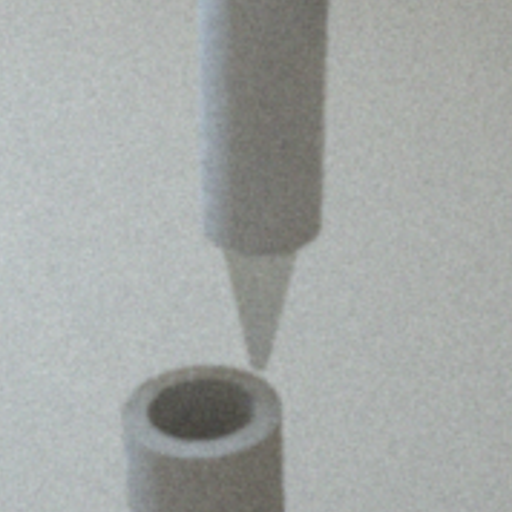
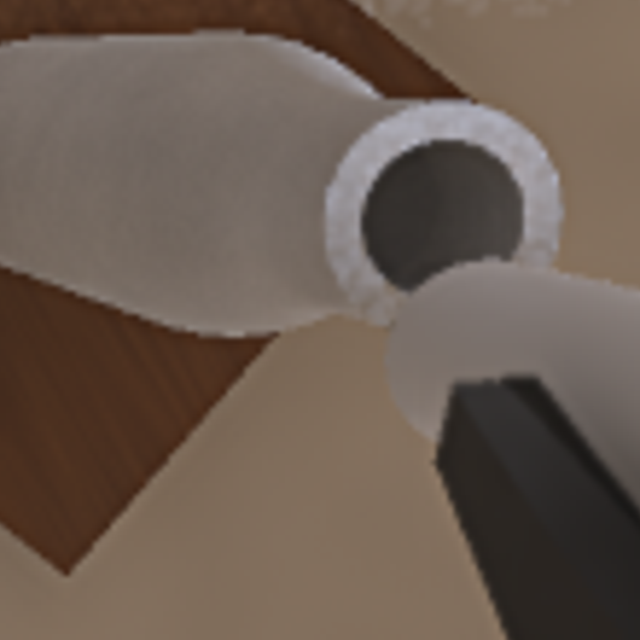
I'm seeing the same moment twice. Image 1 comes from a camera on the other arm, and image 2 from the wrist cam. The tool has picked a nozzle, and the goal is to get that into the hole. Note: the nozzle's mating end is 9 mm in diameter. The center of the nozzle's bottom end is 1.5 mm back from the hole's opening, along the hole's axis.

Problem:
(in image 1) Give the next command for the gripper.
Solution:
Swing the nozzle's back end 2° to the left, pivoting on its tip. Shift the nozzle 6.7 mm to the left and 5.7 mm toward the viewer. Then push it straight in.
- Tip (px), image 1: (259, 366)
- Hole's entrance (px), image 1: (201, 409)
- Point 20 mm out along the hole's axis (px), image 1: (193, 251)
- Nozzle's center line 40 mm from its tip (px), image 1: (262, 43)
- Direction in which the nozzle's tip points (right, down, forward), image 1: [-0.01, 0.91, 0.41]
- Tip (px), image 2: (400, 328)
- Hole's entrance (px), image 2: (442, 219)
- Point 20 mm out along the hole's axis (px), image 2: (551, 237)
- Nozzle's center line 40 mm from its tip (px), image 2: (605, 395)
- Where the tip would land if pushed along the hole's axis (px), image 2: (393, 326)
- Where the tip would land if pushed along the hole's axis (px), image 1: (259, 377)

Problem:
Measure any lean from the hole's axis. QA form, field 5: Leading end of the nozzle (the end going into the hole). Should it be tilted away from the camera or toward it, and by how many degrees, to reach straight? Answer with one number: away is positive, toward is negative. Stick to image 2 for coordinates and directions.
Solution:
-2°

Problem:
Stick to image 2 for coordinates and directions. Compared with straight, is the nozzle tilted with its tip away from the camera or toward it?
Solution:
It's tilted with its tip away from the camera.
